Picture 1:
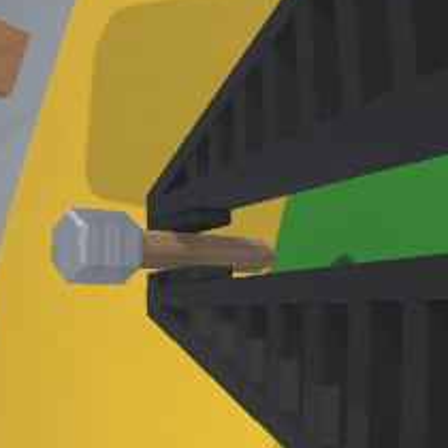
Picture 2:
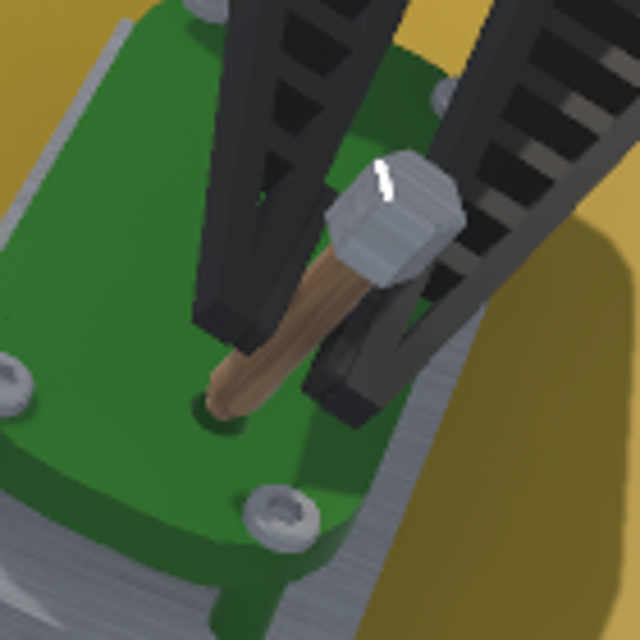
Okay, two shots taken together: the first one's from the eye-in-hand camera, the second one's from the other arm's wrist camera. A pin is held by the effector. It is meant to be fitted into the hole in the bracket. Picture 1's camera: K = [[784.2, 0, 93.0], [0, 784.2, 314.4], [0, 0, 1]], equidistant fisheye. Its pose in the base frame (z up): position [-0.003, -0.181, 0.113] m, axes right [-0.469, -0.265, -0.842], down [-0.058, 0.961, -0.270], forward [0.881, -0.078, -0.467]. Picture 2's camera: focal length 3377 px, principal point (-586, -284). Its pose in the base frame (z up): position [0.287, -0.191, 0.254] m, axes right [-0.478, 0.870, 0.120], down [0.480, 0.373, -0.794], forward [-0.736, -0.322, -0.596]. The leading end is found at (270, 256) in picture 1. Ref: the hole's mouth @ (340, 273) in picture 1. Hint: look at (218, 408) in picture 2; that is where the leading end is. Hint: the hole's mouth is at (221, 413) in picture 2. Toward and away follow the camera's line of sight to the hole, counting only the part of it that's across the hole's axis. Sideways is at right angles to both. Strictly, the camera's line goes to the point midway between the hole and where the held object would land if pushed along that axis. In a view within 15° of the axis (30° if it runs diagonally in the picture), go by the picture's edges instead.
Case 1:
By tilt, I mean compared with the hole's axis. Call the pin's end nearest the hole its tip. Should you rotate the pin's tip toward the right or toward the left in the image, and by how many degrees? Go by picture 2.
Toward the right, 16°

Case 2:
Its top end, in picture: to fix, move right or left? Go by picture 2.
left

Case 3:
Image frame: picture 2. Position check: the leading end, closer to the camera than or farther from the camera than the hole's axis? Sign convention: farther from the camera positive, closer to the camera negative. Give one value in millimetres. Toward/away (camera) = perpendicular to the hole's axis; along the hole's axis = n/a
-7
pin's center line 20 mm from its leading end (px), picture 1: (145, 249)
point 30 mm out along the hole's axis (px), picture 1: (157, 191)
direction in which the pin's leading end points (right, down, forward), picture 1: [0.86, 0.00, 0.51]
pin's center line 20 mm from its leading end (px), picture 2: (348, 268)
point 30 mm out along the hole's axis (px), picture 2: (318, 163)
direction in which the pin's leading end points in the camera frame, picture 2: [-0.37, 0.69, 0.63]
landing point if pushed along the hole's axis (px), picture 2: (197, 462)
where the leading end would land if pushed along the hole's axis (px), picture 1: (305, 272)

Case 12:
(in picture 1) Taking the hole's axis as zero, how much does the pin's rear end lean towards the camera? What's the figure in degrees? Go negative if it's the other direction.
7
